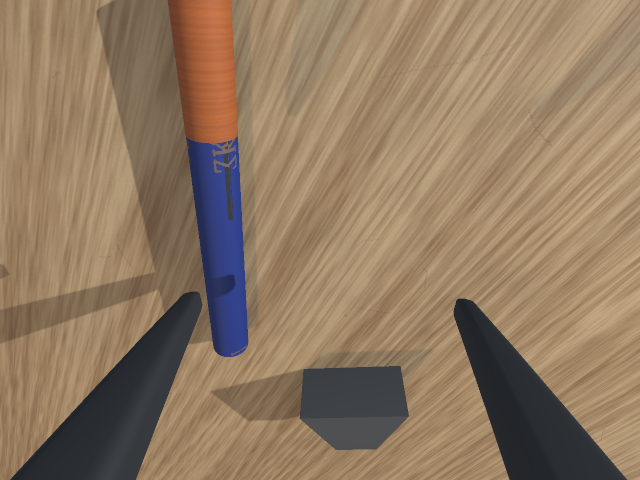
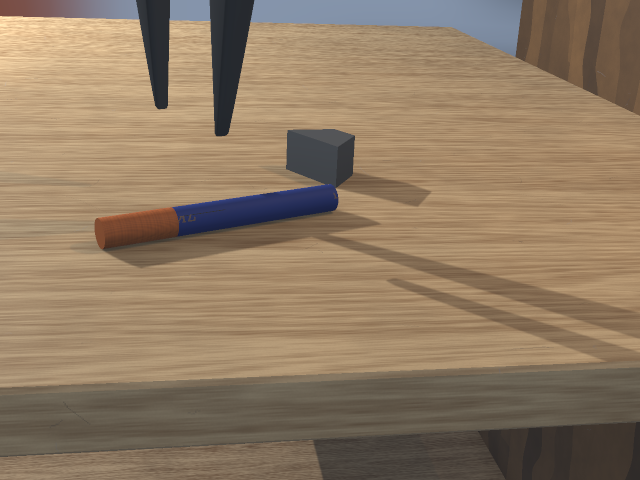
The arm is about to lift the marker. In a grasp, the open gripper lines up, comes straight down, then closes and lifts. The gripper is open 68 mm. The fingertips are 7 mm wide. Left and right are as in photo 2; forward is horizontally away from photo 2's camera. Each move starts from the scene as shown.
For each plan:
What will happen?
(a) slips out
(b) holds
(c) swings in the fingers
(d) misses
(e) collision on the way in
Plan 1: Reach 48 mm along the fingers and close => e
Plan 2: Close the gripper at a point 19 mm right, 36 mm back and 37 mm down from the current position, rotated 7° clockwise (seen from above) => a
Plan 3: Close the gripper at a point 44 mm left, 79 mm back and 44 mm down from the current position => d
